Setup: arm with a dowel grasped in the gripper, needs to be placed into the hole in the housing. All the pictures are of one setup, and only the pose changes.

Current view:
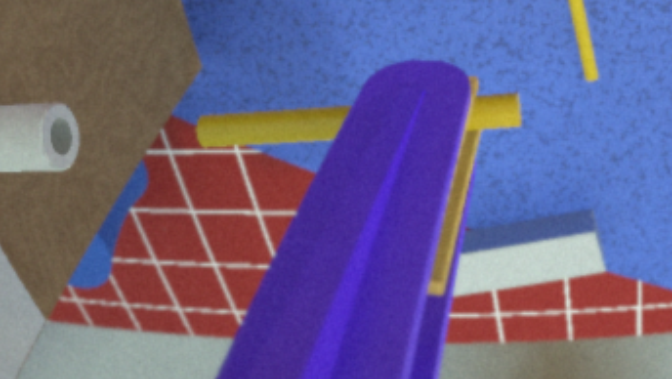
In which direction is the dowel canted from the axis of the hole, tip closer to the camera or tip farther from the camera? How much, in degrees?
0°
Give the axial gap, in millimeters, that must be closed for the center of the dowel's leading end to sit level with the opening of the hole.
28 mm

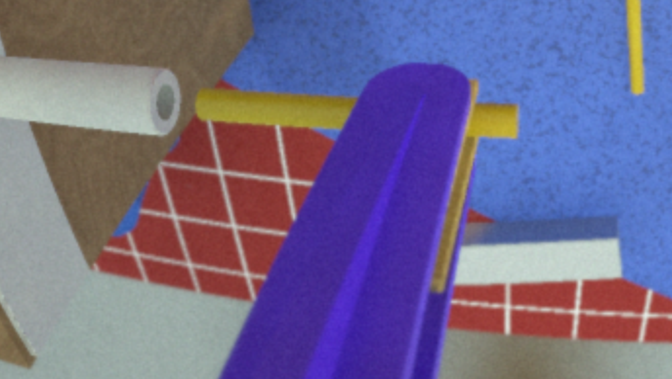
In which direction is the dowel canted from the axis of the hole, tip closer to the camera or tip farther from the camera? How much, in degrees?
1° farther
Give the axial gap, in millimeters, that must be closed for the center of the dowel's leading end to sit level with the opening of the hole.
11 mm

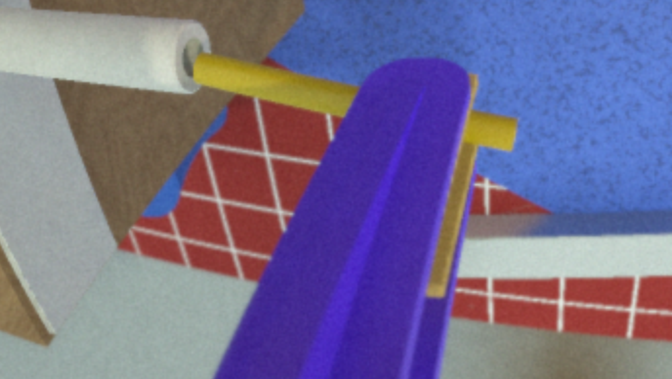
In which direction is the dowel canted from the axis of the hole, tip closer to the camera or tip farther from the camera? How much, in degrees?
6° closer
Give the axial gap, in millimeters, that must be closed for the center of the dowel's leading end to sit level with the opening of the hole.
2 mm
